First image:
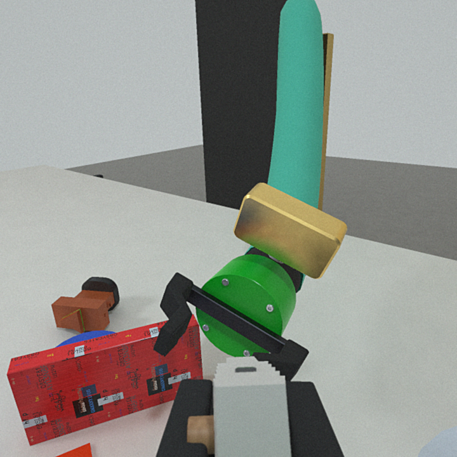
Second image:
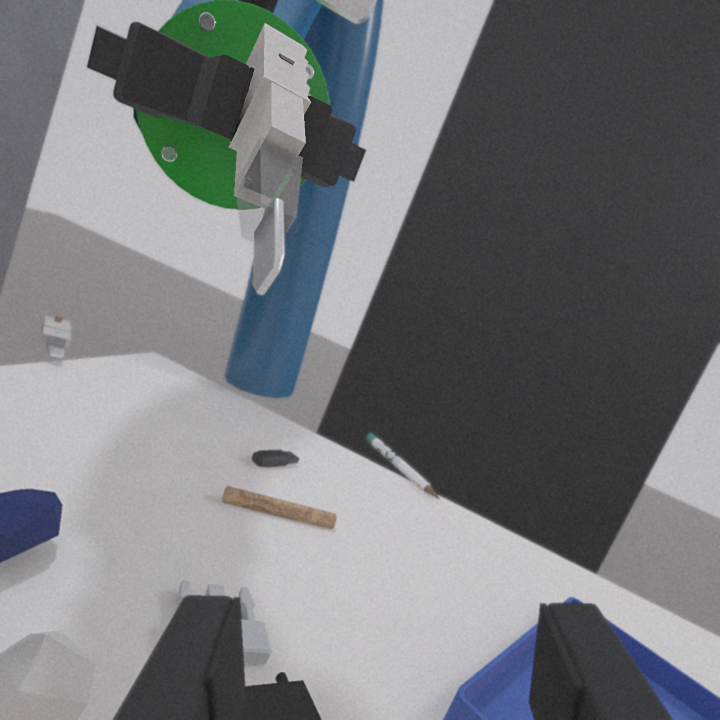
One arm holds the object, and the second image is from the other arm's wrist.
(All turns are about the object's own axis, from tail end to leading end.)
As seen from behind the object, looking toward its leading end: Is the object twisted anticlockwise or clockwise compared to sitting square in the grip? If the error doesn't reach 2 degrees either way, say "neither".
Anticlockwise
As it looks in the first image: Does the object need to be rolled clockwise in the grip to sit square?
Yes
